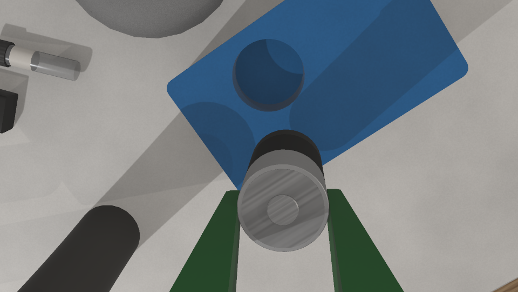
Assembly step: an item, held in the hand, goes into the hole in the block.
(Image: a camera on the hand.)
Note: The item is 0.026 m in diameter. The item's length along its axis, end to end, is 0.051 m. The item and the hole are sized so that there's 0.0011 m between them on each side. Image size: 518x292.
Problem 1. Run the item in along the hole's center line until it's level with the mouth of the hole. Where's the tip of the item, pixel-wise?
(285,151)
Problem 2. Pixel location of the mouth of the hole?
(268,75)
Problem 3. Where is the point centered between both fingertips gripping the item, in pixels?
(283,199)
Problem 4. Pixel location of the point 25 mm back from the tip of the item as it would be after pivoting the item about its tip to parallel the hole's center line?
(287,185)
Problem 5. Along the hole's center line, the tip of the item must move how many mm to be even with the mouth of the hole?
Unclear when looking along the axis: probably 0 to 20 mm. A side view would help.
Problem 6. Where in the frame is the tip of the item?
(286,163)
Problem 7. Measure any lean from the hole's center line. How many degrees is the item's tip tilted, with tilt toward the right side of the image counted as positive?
1.8°
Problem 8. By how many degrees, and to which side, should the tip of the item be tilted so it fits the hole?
1.8° to the left
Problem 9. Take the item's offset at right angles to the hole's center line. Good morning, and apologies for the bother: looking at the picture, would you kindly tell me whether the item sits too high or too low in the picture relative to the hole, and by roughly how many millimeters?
Too low, by 30 mm
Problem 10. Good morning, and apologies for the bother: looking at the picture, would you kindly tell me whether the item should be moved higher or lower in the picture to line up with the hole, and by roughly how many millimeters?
Higher, by 30 mm
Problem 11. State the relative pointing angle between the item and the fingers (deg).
20.3 degrees
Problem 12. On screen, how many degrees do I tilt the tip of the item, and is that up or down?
1.7°, up
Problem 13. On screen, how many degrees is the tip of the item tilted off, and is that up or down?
1.7°, down
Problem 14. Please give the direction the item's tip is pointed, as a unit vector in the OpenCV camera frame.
[0.07, -0.22, 0.97]
